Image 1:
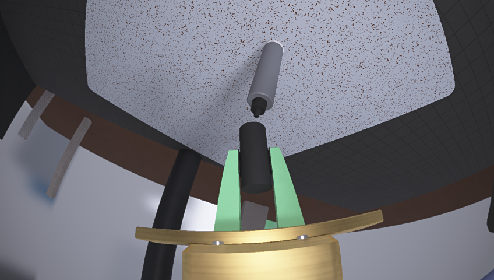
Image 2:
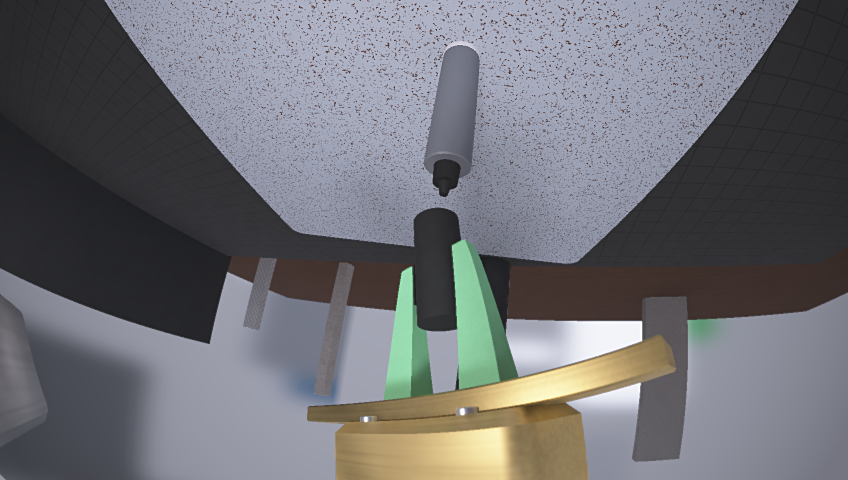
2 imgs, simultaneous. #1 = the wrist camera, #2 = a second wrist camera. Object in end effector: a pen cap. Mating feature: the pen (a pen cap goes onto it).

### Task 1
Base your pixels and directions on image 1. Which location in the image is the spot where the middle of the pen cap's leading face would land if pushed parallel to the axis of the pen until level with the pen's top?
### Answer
(256, 114)

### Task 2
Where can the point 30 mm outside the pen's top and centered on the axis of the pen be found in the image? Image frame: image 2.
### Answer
(432, 273)

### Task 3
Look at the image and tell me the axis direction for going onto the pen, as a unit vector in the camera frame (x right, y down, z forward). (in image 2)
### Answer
[0.14, -0.92, 0.36]

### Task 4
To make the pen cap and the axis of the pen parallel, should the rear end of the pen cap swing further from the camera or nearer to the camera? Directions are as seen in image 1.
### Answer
Further

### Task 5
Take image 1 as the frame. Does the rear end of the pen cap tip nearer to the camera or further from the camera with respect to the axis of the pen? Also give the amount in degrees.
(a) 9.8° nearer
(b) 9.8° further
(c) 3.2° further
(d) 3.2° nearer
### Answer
d

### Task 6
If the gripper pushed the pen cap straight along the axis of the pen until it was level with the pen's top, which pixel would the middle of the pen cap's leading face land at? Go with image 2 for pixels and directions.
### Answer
(440, 192)

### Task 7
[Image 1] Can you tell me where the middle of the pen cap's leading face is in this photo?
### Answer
(252, 129)

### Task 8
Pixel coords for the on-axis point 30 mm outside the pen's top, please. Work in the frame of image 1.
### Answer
(245, 157)

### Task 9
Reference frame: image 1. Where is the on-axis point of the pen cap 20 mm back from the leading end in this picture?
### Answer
(254, 159)

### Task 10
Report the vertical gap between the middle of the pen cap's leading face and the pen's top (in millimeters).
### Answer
11.6

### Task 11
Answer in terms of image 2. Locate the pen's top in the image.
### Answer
(443, 194)

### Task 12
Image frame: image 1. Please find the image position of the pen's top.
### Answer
(256, 116)

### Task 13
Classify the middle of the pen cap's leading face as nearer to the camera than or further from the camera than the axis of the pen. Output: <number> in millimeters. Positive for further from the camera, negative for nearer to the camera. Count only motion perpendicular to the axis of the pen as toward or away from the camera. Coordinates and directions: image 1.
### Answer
-1.8

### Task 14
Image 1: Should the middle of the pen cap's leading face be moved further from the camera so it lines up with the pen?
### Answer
Yes

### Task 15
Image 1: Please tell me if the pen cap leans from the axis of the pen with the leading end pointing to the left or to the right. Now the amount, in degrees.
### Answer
15.1° left

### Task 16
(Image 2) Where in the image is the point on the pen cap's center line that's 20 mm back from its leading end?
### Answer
(440, 272)

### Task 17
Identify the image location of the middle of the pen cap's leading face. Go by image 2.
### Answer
(436, 221)

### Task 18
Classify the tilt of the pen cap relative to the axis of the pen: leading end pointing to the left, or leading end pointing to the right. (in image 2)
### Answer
Left
